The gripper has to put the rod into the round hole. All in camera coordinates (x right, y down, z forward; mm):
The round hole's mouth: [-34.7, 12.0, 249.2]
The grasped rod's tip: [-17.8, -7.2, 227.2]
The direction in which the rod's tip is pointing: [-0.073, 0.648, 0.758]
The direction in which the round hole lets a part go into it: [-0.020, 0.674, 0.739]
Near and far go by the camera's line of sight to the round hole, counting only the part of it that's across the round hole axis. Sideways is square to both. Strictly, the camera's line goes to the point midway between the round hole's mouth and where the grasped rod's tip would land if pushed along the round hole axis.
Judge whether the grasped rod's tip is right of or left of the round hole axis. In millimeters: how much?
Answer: Right, 16.1 mm
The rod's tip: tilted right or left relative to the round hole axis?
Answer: Left
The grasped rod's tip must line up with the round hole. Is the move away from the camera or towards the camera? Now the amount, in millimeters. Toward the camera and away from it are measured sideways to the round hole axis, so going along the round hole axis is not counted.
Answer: Away, 2.9 mm
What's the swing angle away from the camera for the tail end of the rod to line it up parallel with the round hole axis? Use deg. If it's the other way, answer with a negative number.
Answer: 2
